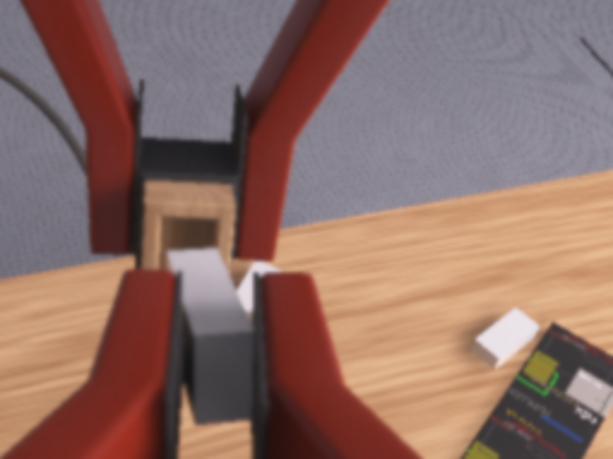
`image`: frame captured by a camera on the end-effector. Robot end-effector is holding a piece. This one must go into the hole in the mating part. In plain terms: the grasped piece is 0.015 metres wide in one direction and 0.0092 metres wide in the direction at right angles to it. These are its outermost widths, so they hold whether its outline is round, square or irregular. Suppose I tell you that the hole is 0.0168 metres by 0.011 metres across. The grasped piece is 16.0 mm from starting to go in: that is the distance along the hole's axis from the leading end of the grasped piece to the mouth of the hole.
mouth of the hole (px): (186, 257)
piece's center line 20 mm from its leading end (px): (209, 335)
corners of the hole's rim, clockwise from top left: (161, 218), (216, 221), (210, 296), (156, 294)
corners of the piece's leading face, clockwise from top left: (167, 251), (216, 248), (216, 323), (167, 327)
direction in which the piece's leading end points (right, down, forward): [-0.16, -0.23, 0.96]
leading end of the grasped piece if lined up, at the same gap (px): (188, 296)
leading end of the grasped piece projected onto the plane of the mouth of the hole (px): (190, 250)

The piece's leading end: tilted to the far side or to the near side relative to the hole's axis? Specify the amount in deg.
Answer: 4° to the far side

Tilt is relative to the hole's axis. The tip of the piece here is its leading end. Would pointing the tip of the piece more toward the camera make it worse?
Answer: No

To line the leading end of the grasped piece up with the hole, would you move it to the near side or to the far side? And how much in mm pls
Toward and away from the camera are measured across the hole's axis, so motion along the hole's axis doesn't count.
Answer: 1.6 mm to the far side

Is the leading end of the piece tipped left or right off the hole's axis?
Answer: left

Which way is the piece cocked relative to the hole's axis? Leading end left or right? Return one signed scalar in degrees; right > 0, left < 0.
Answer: -7
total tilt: 8°
